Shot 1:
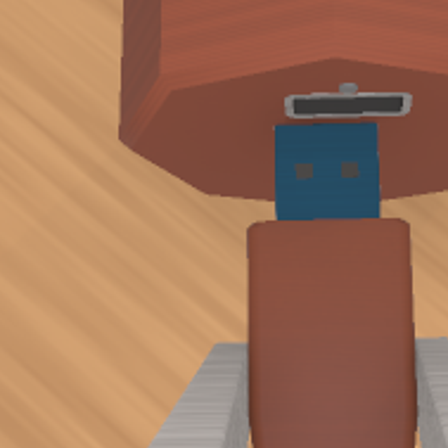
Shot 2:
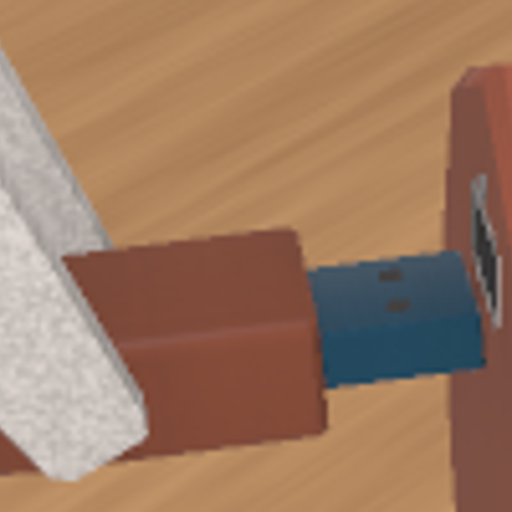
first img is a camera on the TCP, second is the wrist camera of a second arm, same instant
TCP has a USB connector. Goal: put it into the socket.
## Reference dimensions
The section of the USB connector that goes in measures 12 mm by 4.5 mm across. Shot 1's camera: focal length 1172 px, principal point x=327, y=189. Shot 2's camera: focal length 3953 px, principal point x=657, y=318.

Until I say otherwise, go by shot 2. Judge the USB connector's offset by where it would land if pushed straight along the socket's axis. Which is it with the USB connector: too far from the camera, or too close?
Too far from the camera, 4.7 mm.
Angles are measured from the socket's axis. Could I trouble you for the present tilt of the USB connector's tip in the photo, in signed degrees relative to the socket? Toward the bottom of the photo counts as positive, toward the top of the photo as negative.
-4.1°
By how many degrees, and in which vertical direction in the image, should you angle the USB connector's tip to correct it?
4.1° down
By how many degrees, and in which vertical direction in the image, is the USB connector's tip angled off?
4.1° up
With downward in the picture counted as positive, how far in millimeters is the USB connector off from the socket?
+4.0 mm
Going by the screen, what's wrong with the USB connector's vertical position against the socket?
It's low
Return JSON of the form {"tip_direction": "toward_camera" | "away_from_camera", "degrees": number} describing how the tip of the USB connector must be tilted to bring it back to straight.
{"tip_direction": "away_from_camera", "degrees": 2.0}
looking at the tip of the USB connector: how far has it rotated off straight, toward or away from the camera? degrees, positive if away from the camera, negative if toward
-2.0°
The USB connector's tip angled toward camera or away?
toward
